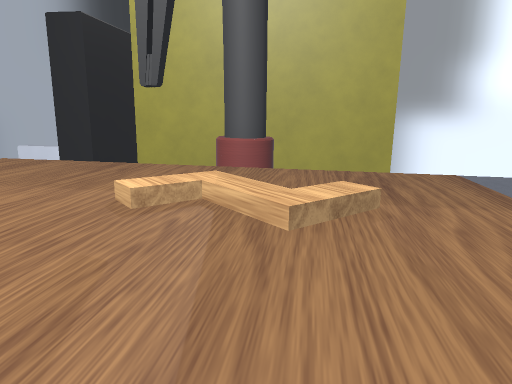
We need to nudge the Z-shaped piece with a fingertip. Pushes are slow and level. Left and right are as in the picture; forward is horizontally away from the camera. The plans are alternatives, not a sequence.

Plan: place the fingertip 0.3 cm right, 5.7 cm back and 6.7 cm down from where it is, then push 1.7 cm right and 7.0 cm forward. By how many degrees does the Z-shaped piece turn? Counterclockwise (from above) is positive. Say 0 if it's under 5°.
-29

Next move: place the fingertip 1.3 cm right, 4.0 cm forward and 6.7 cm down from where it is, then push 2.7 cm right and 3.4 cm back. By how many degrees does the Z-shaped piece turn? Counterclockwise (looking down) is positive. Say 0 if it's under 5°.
0

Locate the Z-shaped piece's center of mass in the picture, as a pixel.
[244, 193]

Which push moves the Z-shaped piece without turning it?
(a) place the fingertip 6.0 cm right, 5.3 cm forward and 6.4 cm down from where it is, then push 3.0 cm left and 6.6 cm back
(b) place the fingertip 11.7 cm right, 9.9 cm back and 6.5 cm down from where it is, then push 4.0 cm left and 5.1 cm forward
(b)

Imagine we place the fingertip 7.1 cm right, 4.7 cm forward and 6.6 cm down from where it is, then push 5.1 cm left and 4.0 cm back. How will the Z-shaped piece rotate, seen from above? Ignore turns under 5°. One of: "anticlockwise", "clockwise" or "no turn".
anticlockwise

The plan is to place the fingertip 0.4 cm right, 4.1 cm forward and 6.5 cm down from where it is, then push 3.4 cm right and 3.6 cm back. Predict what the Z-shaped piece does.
It slides along with almost no turn.

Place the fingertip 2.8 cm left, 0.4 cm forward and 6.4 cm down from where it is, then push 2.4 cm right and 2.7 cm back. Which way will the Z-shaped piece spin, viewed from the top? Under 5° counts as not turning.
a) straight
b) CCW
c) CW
b

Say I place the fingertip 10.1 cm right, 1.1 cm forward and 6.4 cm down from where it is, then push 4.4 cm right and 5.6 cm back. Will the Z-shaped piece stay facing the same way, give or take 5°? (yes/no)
no

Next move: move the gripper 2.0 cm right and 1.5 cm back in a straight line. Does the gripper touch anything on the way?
No.

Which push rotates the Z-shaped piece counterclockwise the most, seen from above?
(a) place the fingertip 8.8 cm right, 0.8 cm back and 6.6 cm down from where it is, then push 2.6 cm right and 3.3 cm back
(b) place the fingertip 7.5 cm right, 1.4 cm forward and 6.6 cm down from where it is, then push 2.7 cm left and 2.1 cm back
(b)
